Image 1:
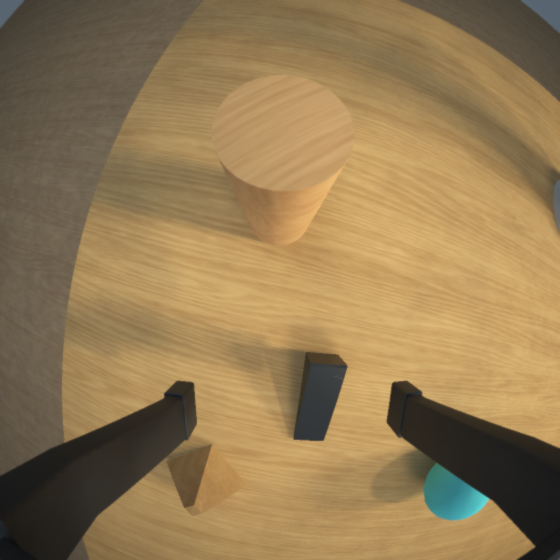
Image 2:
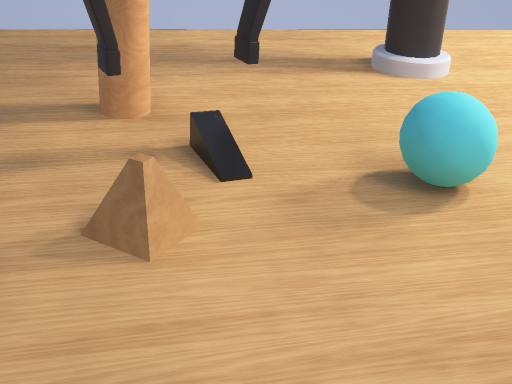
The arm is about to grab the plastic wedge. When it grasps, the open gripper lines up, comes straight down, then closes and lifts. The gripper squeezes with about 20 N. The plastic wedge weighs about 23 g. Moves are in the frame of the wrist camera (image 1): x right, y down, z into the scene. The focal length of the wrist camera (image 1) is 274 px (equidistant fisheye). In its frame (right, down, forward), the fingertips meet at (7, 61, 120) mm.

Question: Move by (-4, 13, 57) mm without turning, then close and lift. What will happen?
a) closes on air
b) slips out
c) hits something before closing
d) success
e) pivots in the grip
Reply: d

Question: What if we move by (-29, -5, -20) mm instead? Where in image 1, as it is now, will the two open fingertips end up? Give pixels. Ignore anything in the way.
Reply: (122, 404) and (341, 418)

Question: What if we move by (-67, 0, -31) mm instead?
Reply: (51, 407) and (246, 445)

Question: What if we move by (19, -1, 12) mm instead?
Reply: (237, 395) and (410, 389)

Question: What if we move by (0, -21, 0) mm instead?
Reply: (192, 363) and (392, 363)
